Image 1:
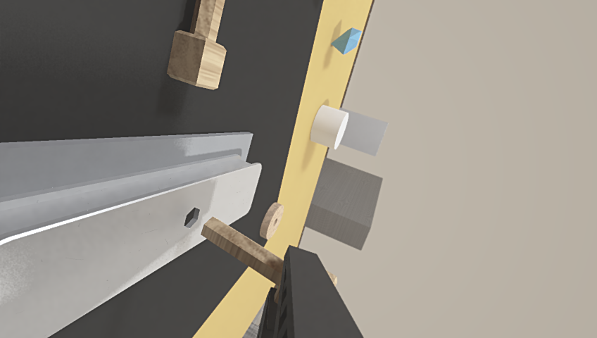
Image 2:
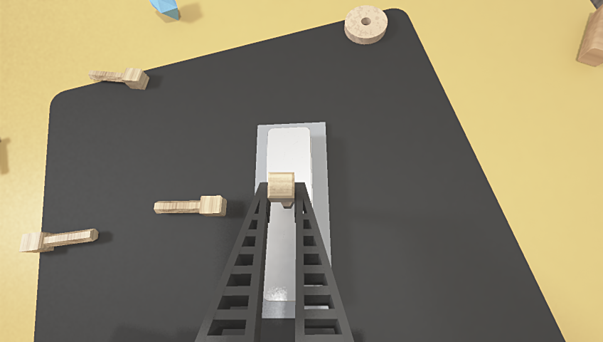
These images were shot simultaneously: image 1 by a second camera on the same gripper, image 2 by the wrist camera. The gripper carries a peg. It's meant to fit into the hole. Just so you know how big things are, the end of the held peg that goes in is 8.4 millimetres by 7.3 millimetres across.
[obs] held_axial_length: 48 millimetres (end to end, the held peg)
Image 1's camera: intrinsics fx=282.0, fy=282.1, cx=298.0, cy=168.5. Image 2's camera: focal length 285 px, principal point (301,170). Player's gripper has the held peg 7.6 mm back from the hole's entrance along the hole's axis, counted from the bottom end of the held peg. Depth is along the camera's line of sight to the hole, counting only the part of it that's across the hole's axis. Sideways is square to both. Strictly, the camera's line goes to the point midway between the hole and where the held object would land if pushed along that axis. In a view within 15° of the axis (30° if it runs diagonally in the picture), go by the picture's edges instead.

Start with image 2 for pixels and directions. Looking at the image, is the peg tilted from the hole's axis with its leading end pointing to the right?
No

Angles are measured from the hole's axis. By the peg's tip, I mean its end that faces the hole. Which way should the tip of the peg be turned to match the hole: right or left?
Right

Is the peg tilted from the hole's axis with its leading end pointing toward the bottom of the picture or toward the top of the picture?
Up

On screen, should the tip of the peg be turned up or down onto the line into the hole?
down

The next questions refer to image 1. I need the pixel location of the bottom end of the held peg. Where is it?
(209,226)

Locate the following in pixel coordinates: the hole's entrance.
(192,217)

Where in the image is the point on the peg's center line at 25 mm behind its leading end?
(266,263)

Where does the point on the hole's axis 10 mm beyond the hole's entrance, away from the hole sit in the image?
(215,228)

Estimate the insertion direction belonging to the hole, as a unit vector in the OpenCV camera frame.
[-0.91, -0.35, 0.24]

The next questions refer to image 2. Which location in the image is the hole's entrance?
(287,202)

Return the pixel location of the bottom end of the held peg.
(286,200)

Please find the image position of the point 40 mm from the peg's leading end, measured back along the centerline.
(282,187)

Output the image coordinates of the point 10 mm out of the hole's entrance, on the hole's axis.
(285,199)

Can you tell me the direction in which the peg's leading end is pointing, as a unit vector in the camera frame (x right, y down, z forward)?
[0.00, 0.25, 0.97]

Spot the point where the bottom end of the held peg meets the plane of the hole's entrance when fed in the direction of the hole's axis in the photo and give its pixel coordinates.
(287,202)

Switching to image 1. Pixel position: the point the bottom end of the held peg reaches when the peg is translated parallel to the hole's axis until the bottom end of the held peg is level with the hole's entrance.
(191,218)
